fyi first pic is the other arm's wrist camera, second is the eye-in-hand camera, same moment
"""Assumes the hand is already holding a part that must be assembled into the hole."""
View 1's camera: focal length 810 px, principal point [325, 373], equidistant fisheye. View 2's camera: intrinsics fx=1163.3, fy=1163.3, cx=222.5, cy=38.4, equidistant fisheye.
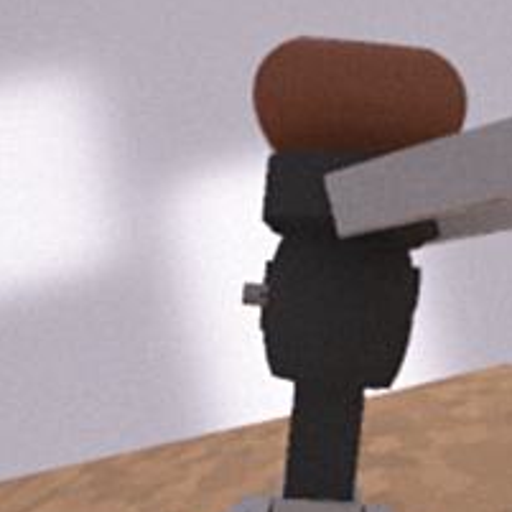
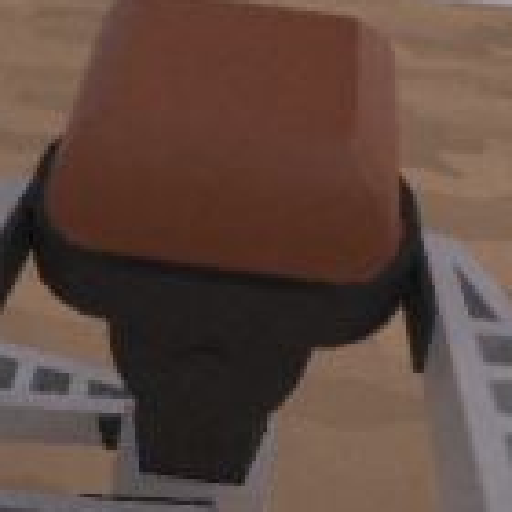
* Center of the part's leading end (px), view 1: [319, 487]
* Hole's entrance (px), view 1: [319, 488]
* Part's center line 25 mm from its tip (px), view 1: [333, 358]
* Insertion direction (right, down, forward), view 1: [-0.10, 0.99, 0.07]
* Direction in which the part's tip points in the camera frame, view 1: [-0.10, 0.99, 0.07]
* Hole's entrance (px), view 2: [195, 447]
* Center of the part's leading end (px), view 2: [196, 447]
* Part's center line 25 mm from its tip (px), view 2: [207, 357]
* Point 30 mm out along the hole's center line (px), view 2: [209, 336]
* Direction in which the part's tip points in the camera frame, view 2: [-0.08, 0.81, 0.59]
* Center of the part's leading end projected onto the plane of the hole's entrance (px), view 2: [196, 447]
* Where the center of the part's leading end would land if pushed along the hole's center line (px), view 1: [319, 488]
